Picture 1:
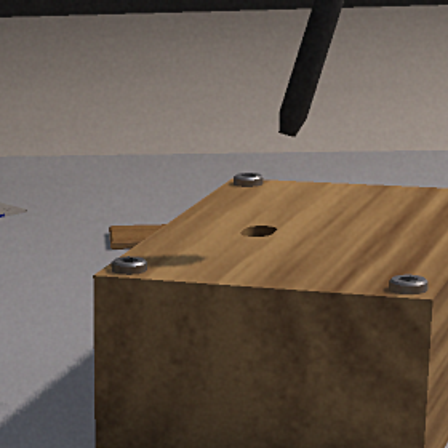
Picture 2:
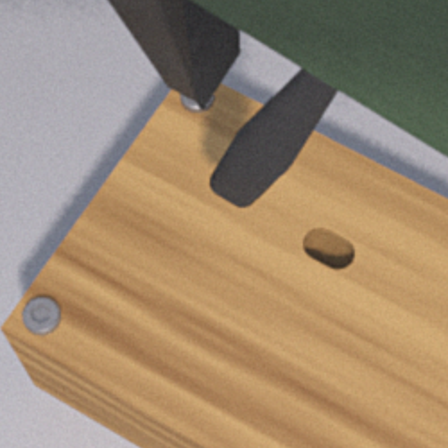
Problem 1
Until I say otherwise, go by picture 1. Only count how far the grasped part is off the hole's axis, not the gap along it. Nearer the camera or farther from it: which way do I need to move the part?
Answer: Farther from it.

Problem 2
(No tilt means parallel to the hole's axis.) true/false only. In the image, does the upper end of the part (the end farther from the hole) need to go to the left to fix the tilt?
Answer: true

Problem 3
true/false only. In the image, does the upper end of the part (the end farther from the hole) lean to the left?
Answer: false

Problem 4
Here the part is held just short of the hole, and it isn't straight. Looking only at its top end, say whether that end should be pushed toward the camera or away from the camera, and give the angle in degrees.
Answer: Toward the camera, 11.9°

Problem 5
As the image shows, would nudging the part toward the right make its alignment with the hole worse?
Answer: Yes

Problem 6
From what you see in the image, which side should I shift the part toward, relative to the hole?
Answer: The left
